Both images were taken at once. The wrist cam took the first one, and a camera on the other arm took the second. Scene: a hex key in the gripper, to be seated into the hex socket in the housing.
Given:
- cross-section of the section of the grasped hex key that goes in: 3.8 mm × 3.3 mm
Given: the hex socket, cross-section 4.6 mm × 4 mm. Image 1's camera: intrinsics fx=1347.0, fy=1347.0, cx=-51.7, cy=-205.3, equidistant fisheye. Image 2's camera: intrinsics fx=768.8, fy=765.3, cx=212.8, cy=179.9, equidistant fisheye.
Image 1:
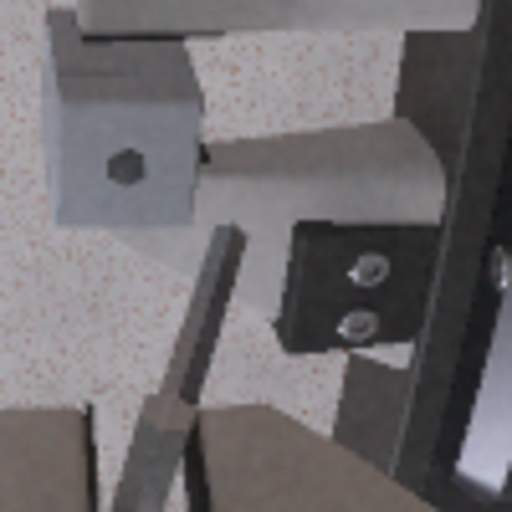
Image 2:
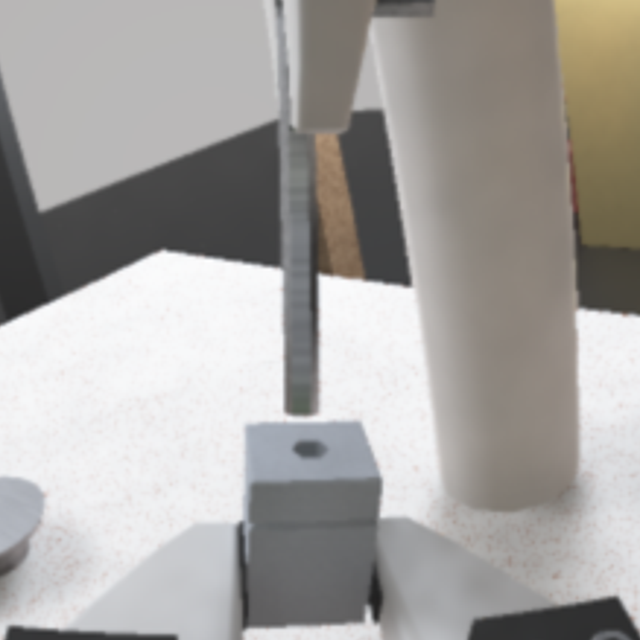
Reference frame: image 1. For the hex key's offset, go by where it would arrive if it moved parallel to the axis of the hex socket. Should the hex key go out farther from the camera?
No
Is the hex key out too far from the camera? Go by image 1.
Yes
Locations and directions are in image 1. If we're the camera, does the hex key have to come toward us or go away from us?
toward us
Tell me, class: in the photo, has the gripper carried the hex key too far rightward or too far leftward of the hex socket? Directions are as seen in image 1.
It has carried it too far rightward.
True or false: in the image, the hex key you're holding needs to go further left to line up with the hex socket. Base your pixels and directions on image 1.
True
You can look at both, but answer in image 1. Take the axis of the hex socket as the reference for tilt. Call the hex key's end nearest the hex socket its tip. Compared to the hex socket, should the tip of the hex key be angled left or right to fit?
Left.
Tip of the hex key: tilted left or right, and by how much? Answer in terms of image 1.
Right by 19°
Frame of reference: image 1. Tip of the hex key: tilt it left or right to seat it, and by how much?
Left by 19°
